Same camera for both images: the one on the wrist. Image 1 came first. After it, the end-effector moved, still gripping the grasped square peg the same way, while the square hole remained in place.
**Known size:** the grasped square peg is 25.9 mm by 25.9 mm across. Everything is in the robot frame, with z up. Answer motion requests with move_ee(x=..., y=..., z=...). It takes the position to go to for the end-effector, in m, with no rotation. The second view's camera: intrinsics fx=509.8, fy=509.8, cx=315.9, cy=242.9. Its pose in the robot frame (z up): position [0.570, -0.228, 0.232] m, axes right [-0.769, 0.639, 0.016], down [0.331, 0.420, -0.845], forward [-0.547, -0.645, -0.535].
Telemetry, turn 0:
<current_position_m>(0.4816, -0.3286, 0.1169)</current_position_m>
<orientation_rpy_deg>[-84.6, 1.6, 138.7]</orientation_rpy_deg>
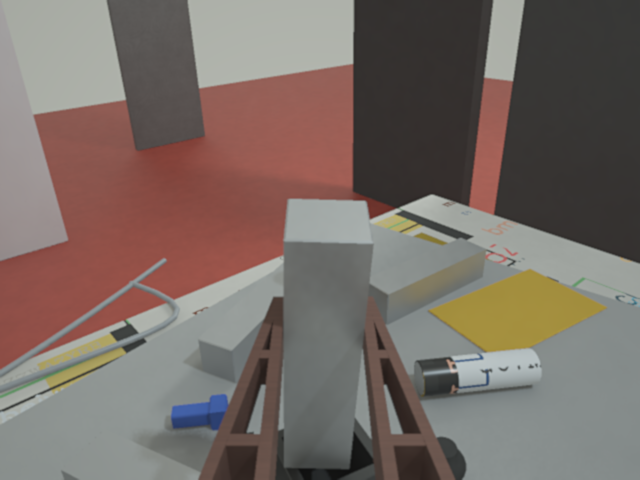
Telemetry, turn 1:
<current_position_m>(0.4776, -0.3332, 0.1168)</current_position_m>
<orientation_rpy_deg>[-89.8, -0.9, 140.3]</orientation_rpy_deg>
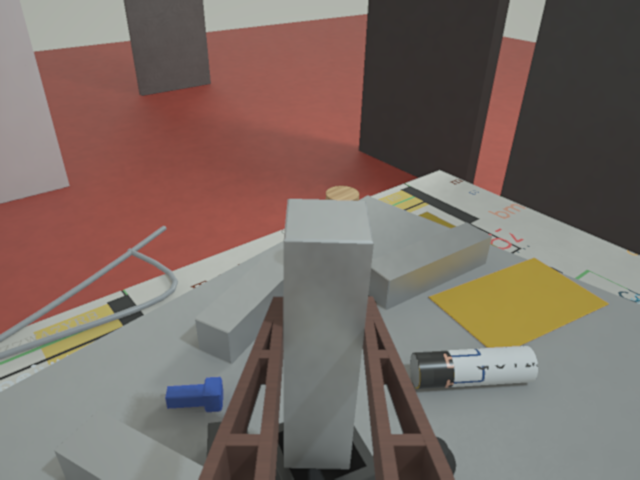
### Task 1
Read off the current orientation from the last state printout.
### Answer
[-89.8, -0.9, 140.3]

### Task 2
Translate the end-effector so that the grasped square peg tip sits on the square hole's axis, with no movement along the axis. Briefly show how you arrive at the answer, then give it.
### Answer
Now at (0.4776, -0.3332, 0.1168)
Move by (0.0008, 0.0028, 0.0000)
x: 0.4776 + 0.0008 = 0.4784
y: -0.3332 + 0.0028 = -0.3304
z: 0.1168 + 0.0000 = 0.1168
Answer: move_ee(x=0.4784, y=-0.3304, z=0.1168)
